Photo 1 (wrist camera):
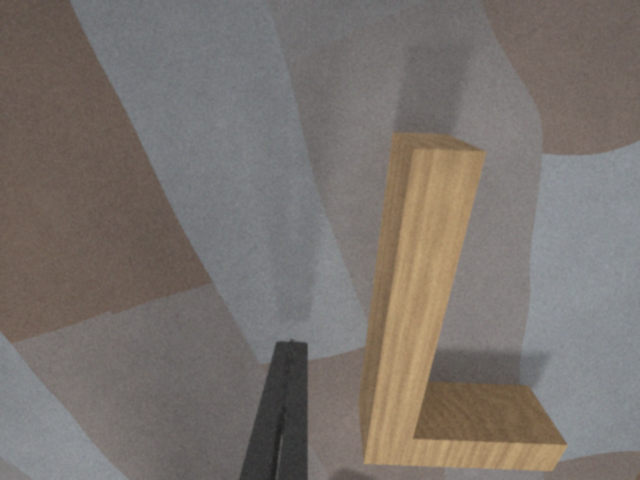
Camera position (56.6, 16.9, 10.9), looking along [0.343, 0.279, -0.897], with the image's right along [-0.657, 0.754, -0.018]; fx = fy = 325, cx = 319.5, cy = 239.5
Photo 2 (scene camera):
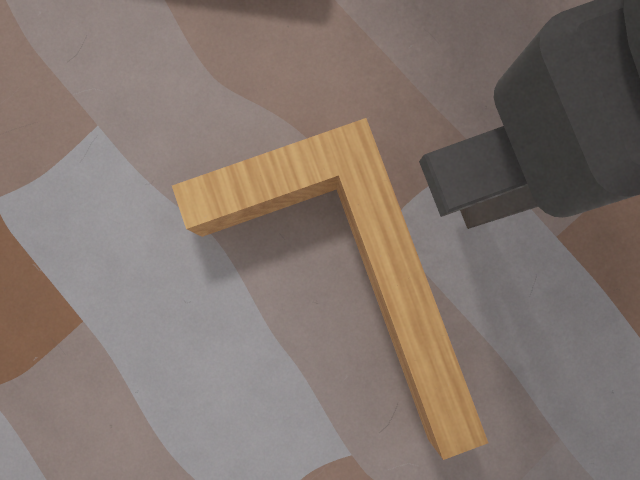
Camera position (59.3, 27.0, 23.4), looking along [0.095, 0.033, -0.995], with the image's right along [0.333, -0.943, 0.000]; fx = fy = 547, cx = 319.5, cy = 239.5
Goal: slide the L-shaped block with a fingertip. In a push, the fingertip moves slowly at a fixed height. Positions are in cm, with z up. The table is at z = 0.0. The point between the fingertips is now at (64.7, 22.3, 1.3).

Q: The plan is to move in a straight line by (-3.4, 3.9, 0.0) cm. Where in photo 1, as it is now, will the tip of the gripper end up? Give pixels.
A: (424, 354)

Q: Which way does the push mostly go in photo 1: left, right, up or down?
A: right

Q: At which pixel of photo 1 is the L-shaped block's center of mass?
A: (425, 358)

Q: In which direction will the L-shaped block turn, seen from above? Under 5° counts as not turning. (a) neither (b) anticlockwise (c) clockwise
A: a
